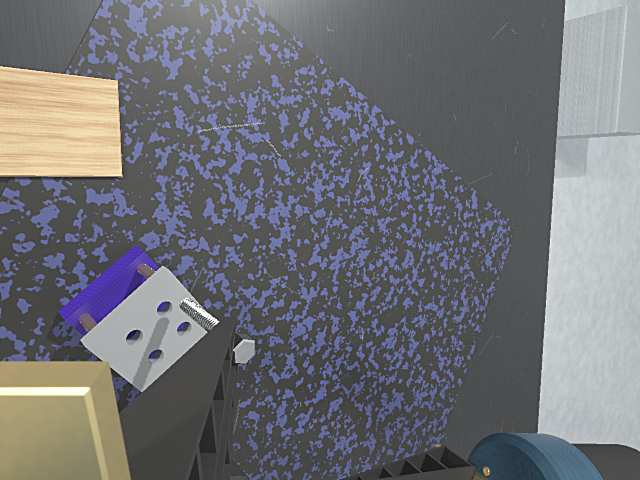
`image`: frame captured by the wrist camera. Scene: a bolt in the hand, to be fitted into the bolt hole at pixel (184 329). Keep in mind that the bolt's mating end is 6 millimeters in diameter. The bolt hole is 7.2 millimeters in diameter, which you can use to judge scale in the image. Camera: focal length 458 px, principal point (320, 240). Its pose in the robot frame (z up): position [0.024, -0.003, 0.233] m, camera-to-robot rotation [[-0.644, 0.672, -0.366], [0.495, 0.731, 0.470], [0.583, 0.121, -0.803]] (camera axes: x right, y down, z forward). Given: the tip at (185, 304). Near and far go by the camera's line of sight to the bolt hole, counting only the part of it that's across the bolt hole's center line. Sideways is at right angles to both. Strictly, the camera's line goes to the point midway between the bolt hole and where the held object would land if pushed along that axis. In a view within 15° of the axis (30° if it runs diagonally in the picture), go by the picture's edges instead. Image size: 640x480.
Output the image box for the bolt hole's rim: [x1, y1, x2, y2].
[176, 321, 191, 336]

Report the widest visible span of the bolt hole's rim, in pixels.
16 px

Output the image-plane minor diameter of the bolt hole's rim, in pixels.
12 px

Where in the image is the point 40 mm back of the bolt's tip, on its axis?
(236, 346)

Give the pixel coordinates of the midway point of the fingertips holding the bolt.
(232, 334)

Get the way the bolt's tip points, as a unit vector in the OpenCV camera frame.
[-0.67, -0.29, 0.69]

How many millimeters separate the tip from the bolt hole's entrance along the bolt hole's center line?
10.4 mm

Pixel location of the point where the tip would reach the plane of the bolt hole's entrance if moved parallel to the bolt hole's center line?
(174, 295)

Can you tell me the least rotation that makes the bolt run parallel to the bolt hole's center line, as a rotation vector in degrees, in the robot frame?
[2, -1, 0]

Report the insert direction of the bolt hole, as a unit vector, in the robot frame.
[0.00, -0.19, -0.98]

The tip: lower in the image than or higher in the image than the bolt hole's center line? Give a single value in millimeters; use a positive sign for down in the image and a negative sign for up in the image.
-8.5

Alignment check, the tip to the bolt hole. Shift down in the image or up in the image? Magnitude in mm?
down, 8.5 mm

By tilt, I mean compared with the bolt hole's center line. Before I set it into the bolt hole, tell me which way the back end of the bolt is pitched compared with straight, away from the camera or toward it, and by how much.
Away from the camera by 1.6°

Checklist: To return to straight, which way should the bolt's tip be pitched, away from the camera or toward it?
The tip should be pitched 1.6° away from the camera.

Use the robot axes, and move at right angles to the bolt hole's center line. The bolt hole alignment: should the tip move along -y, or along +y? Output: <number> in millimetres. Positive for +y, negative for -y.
16.5

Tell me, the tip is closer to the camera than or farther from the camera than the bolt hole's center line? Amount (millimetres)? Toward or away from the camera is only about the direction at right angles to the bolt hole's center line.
closer, 16.0 mm

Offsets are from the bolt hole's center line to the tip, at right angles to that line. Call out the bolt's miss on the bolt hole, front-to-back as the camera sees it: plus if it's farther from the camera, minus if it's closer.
-16.0 mm

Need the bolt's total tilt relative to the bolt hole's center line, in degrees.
1.9°
